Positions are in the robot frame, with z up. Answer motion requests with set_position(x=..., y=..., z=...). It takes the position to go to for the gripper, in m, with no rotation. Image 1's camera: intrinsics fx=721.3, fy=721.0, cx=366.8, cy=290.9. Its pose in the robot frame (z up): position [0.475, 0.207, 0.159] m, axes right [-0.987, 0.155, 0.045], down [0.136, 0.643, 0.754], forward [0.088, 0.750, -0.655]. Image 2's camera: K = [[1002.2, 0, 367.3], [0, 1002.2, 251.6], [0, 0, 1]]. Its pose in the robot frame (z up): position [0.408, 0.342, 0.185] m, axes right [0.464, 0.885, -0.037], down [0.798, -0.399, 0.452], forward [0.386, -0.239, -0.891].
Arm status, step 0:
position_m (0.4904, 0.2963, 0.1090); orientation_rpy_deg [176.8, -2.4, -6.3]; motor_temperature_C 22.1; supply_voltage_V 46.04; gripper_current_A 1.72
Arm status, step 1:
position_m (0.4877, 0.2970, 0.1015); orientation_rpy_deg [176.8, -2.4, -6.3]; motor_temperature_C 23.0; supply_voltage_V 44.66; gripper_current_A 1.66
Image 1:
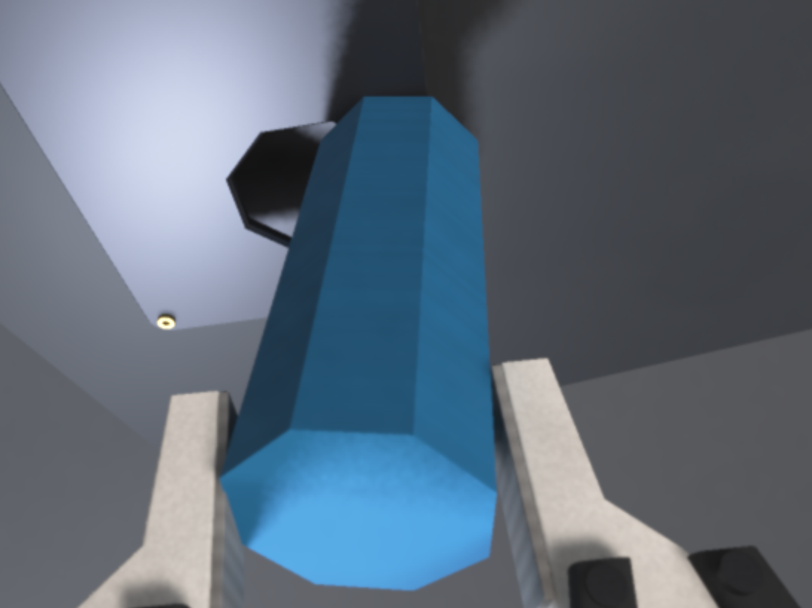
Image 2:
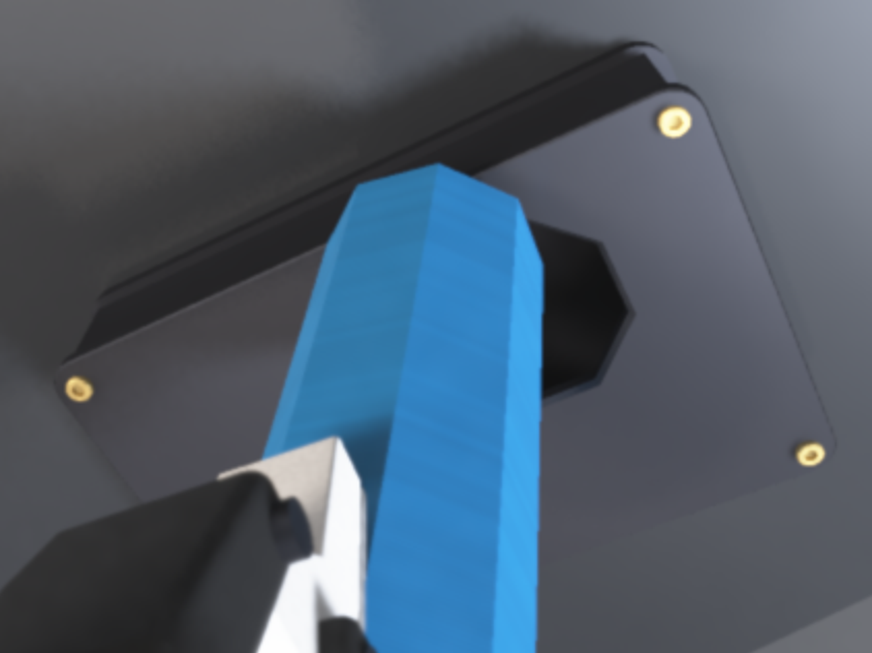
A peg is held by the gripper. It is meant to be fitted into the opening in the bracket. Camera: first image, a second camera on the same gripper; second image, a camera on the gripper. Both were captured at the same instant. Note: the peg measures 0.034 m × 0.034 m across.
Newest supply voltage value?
44.66 V
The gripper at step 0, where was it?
(0.4904, 0.2963, 0.1090)
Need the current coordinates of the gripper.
(0.4877, 0.2970, 0.1015)
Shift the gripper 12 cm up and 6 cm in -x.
set_position(x=0.4277, y=0.2970, z=0.2215)
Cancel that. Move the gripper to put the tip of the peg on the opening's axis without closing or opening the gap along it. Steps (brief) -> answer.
Now at (0.4877, 0.2970, 0.1015)
Move by (0.0205, 0.0069, 0.0000)
x: 0.4877 + 0.0205 = 0.5082
y: 0.2970 + 0.0069 = 0.3039
z: 0.1015 + 0.0000 = 0.1015
=> set_position(x=0.5082, y=0.3039, z=0.1015)
